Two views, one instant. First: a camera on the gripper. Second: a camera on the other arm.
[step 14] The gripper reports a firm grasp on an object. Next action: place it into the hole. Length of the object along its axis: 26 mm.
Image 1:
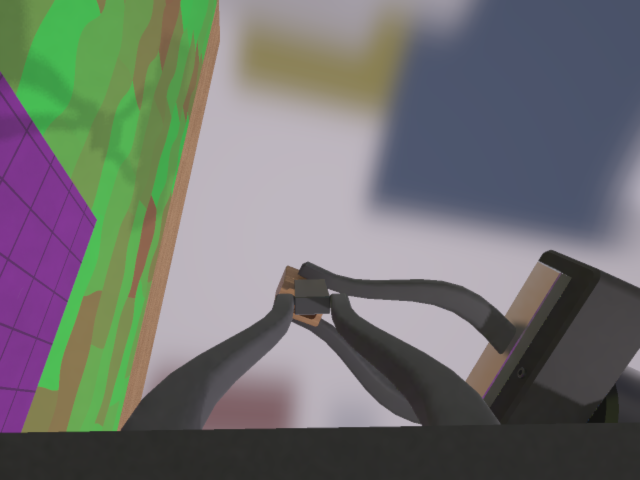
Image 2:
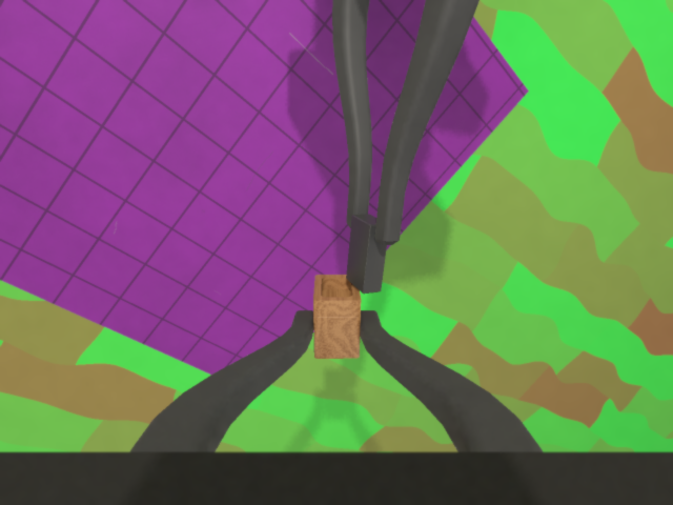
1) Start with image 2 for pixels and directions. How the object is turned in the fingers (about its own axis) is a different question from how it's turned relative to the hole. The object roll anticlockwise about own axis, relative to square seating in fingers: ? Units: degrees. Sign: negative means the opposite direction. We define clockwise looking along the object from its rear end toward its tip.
0
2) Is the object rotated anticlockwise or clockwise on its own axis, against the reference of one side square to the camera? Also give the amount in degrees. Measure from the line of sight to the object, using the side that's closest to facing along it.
30° anticlockwise
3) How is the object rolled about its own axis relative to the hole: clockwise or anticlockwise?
Anticlockwise
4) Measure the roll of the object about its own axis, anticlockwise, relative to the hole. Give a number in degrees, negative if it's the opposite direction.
23
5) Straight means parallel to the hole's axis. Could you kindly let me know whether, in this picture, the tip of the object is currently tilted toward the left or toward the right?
The tip is tilted toward the left.
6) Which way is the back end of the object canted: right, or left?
It's canted right.
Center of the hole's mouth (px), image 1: [301, 304]
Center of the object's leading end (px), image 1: [309, 286]
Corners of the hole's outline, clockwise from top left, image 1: [287, 287], [323, 300], [314, 320], [279, 307]
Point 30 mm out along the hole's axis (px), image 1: [300, 334]
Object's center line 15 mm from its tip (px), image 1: [311, 297]
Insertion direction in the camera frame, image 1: [-0.04, -0.25, 0.97]
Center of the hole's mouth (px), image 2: [336, 286]
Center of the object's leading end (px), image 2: [362, 285]
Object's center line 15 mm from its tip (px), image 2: [367, 247]
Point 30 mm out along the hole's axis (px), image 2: [336, 209]
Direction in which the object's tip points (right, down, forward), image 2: [-0.08, 0.94, 0.33]
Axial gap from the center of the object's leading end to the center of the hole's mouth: 0.6 mm
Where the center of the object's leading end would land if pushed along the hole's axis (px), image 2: [362, 286]
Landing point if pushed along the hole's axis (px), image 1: [309, 286]
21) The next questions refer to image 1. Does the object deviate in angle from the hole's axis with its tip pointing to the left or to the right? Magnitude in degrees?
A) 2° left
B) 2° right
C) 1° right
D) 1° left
A
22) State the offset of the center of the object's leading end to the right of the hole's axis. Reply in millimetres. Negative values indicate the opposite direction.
4.2
